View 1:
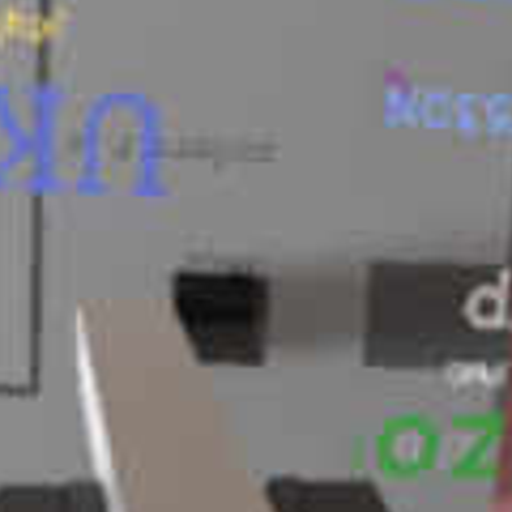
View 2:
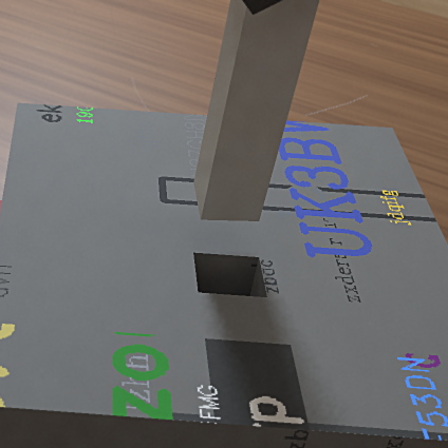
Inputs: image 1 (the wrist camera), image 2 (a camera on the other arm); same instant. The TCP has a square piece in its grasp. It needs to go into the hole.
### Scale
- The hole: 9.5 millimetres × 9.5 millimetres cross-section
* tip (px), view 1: (122, 340)
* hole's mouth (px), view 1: (220, 319)
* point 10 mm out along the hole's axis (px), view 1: (224, 349)
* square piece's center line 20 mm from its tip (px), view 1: (146, 414)
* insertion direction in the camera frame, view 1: [-0.03, -0.12, 0.99]
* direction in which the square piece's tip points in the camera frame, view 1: [-0.16, -0.12, 0.98]
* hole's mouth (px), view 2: (229, 274)
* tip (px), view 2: (225, 201)
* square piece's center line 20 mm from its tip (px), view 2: (253, 83)
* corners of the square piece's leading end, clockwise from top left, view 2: (193, 182), (249, 184), (259, 221), (200, 219)
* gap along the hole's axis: 6.2 mm
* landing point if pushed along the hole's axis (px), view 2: (218, 236)
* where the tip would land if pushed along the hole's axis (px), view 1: (125, 322)
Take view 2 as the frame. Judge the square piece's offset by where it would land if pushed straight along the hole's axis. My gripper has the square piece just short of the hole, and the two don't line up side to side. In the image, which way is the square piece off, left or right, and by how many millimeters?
Left, 2.5 mm
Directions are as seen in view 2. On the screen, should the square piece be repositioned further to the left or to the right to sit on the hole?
It should be repositioned further to the right.
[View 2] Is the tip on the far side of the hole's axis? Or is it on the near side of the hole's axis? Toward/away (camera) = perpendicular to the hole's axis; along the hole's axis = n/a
far side
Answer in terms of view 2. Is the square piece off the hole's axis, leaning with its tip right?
no
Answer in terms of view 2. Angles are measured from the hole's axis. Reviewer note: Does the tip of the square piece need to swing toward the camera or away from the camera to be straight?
The tip needs to swing 7° toward the camera.
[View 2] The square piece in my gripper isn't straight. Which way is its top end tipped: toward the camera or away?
Toward the camera.
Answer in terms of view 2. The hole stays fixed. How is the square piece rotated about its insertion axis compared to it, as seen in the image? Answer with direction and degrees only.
counterclockwise 4 degrees
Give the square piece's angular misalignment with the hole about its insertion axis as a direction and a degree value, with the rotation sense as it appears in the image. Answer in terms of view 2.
anticlockwise 4 deg
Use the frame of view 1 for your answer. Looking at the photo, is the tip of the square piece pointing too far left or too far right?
It's pointing too far left.
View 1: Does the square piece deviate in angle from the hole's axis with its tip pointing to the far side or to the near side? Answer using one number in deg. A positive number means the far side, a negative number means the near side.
0
